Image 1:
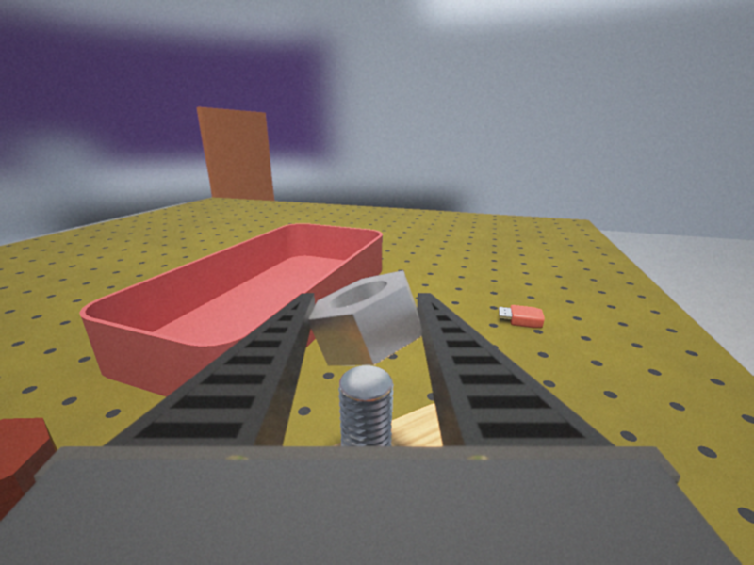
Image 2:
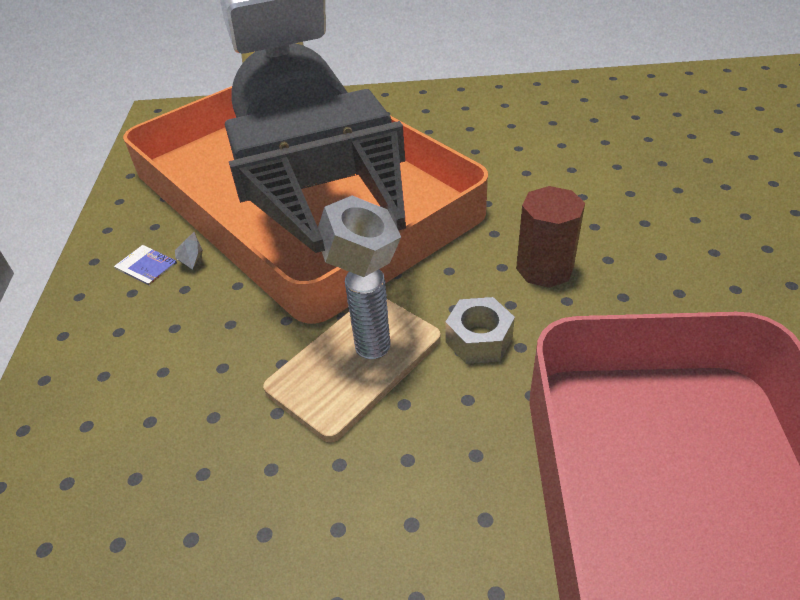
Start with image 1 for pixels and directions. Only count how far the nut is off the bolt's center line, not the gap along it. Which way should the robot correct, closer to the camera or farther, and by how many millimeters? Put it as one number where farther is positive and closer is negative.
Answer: +1 mm
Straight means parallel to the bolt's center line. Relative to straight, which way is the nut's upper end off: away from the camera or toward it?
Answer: Its upper end is off away from the camera.
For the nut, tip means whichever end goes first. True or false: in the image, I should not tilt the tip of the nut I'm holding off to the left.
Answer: False
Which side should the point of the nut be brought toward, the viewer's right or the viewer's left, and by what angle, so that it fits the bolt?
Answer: The viewer's left, 20°
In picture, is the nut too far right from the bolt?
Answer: Yes
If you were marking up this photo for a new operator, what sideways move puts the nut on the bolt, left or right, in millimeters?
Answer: Left, 4 mm
